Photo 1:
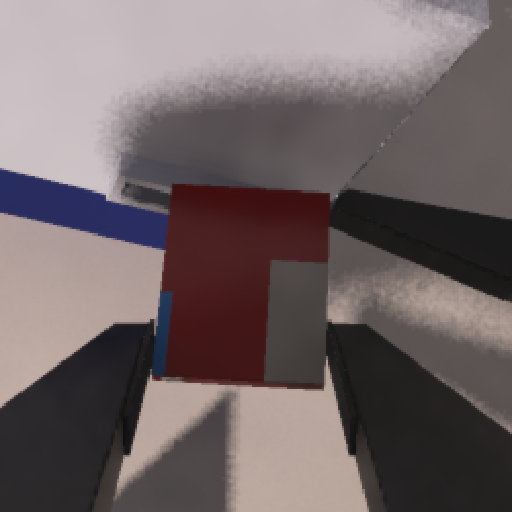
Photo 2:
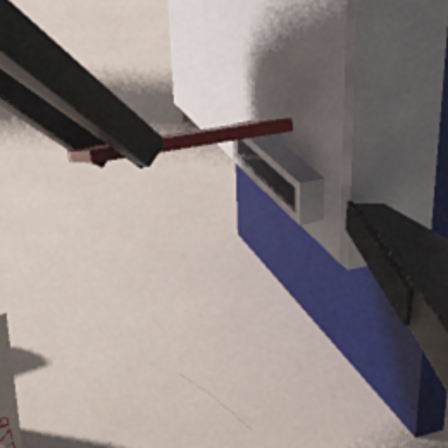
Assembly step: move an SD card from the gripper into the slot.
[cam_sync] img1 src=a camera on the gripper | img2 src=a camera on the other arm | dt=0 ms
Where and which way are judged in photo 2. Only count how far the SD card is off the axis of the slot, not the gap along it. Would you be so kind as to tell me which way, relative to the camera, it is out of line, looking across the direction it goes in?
Toward the camera
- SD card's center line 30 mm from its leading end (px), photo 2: [90, 154]
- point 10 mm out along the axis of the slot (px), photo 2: [210, 181]

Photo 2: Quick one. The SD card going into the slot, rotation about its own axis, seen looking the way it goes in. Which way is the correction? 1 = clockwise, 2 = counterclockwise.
1
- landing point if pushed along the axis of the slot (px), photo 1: [251, 183]
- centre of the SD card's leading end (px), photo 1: [250, 191]
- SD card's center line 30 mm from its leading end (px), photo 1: [238, 370]
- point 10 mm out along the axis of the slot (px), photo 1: [197, 264]

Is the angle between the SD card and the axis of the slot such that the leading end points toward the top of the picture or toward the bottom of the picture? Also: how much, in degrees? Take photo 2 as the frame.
down, 1°

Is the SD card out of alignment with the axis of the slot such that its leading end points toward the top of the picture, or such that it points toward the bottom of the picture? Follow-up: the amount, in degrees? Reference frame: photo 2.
down, 1°

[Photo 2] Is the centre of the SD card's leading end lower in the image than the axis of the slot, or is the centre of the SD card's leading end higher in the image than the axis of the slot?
higher
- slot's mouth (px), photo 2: [263, 171]
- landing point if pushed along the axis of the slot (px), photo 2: [273, 125]
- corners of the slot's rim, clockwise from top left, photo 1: [127, 184], [280, 222], [270, 233], [120, 196]
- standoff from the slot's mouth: 1.4 mm
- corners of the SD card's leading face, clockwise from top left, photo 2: [241, 122], [292, 117], [294, 131], [243, 134]
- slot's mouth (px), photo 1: [201, 209]
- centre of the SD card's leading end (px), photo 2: [265, 126]

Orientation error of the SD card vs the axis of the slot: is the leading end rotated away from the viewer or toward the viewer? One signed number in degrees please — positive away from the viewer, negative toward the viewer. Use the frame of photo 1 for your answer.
1

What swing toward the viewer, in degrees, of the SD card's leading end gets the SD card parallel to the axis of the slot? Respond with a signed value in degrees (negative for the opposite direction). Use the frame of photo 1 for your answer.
1
